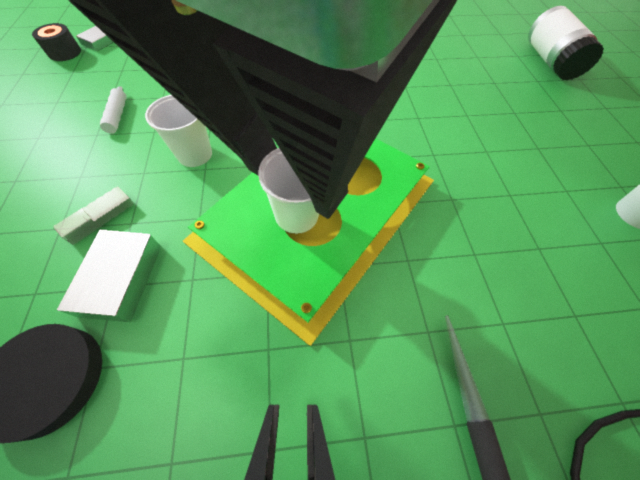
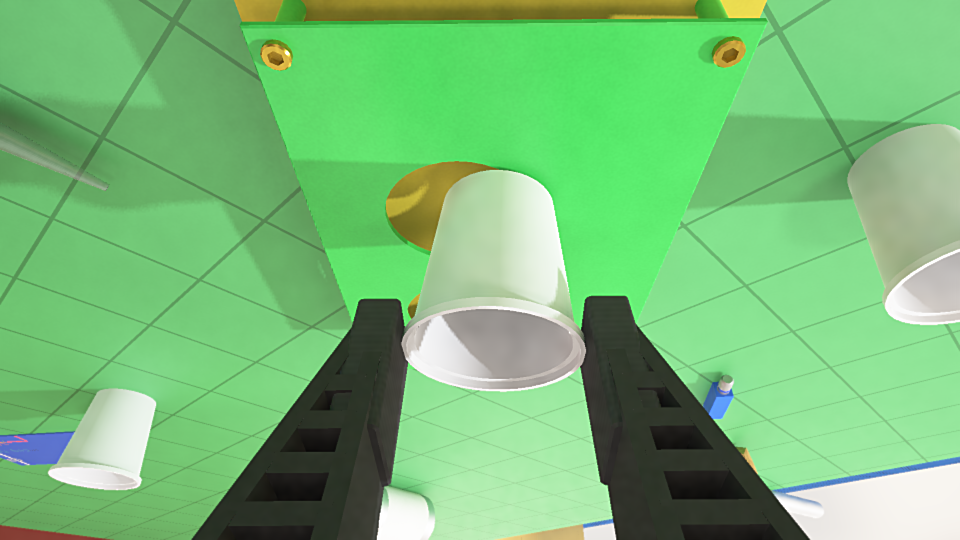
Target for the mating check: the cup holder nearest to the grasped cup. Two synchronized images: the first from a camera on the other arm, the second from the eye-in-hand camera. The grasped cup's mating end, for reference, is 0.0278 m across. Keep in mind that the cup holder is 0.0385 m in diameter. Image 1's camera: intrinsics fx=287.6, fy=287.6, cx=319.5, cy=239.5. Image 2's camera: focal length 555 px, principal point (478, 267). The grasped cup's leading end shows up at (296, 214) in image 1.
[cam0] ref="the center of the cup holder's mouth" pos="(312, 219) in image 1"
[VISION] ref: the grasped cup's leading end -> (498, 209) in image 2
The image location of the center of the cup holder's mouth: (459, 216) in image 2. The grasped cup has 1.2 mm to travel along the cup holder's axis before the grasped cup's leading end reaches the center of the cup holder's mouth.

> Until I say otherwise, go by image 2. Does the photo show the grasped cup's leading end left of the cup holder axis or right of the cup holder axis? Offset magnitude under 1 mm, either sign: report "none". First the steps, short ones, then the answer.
Leading end at (498, 209), cup holder at (459, 216)
Gap along the axis ≈ 1.2 mm
Pushed straight in, it lands at (498, 206)
Its miss has a component of 38.4 px right
Scale that way ≈ 3.88 px/mm
Offset = 38.4 / 3.88 = 9.9 mm
=> right
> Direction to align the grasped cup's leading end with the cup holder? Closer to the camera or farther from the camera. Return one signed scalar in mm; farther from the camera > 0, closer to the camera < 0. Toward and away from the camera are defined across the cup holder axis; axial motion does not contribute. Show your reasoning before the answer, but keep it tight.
Image 2: leading end at (498, 209), cup holder at (459, 216)
Image 1: leading end at (296, 214), cup holder at (312, 219)
Let g be the gap along the axis, d the offset away from image 2's camera, and s the offset to the right in image 2
s ≈ 9.9 mm
In image 2 it looks -1.9 mm out along the axis: 0.75 g + 0.66 d - 0.03 s = -1.9
In image 1 it looks -10.1 mm across the axis (right is positive): 0.63 d - 0.78 s = -10.1
Solving: g = 1.2 mm, d = -3.8 mm
=> 3.8
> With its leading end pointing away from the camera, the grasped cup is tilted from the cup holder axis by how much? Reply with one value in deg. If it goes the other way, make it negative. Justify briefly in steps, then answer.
Leading end at (498, 209)
30 mm back along its center line: (494, 311)
If it were straight, that would be at (500, 310)
The difference has a component of 0.5 px farther from the camera
At about 2.37 px/mm, that's 0.5 / 2.37 = 0.2 mm
Its tail end leans asin(0.2 / 30) = 0° that way
=> 0
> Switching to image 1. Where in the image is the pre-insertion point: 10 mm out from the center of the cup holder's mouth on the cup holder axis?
(312, 210)
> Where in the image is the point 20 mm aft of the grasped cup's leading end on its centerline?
(296, 195)
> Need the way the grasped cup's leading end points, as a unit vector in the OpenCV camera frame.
[-0.06, 0.47, 0.88]
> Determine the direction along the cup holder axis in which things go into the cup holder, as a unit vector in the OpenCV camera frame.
[-0.02, 0.49, 0.87]
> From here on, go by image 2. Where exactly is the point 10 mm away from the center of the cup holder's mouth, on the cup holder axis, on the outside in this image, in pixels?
(458, 246)
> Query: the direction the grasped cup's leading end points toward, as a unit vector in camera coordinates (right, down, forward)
[0.05, -0.81, 0.58]
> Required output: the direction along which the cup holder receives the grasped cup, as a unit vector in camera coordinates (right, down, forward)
[0.00, -0.81, 0.59]
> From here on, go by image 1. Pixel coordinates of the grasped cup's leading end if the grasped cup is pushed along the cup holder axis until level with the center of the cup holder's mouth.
(296, 215)
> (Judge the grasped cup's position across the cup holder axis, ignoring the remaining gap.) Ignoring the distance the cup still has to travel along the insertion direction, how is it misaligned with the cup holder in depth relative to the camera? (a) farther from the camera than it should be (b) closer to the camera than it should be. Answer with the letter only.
a
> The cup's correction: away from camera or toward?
Toward the camera.
